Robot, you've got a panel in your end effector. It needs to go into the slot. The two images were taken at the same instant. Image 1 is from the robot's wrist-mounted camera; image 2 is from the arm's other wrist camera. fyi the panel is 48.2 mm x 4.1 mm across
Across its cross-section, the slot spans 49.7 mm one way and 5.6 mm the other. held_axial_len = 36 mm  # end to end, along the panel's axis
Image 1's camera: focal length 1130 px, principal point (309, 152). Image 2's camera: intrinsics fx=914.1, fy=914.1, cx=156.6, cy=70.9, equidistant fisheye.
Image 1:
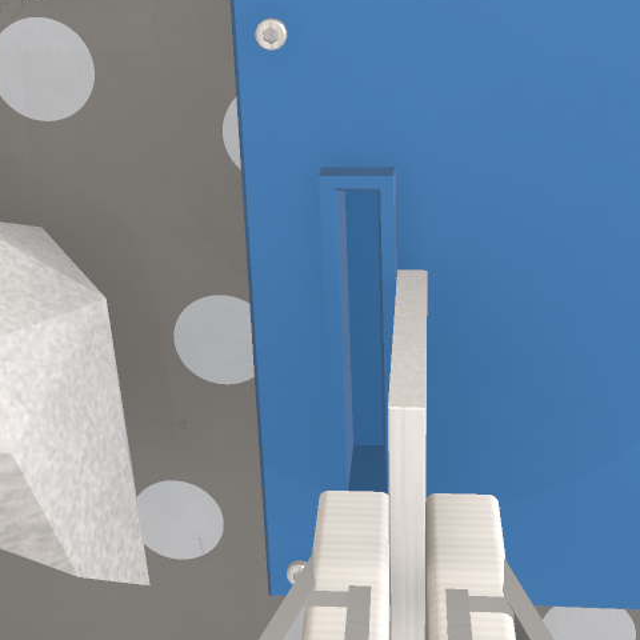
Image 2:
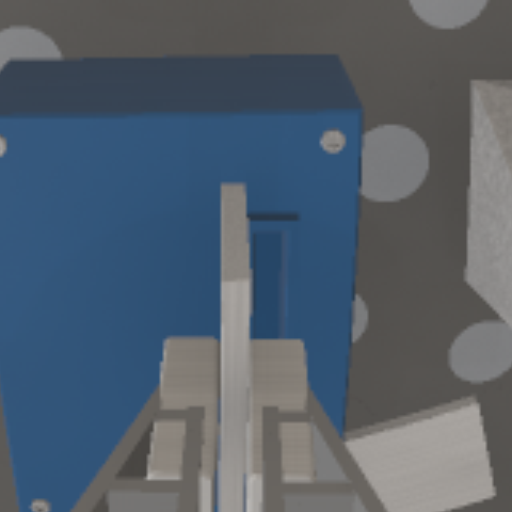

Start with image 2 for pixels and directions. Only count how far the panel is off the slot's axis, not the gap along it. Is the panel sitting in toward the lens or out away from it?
in
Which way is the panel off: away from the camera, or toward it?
toward
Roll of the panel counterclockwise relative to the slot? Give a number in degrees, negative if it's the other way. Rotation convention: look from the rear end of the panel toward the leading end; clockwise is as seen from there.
-0.7
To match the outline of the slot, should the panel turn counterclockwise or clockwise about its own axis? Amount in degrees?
Counterclockwise, 0.7°
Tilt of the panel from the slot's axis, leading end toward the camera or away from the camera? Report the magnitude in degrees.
Away, 0.2°
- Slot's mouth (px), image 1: (361, 352)
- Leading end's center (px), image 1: (412, 419)
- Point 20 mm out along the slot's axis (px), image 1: (352, 430)
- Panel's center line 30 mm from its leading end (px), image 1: (407, 556)
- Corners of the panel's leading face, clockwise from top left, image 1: (397, 269), (427, 269), (425, 556), (398, 555)
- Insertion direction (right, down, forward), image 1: [0.10, -0.33, 0.94]
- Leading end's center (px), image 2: (232, 300)
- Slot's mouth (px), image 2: (269, 347)
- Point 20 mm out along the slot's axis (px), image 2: (274, 409)
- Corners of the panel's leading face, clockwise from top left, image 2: (221, 182), (244, 182), (240, 403), (220, 403)
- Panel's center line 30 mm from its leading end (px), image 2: (233, 395)
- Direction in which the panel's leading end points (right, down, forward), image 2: [0.06, -0.28, 0.96]
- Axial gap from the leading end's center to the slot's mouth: 0.2 mm
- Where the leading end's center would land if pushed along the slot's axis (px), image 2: (232, 300)
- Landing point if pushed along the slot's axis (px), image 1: (412, 418)
